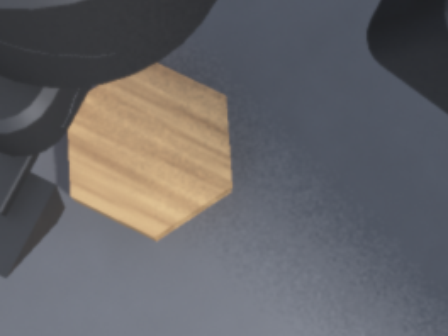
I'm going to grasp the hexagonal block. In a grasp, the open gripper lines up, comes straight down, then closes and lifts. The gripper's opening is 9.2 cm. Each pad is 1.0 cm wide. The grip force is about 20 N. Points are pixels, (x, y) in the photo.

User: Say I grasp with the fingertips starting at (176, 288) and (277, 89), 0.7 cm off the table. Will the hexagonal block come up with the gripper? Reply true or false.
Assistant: false
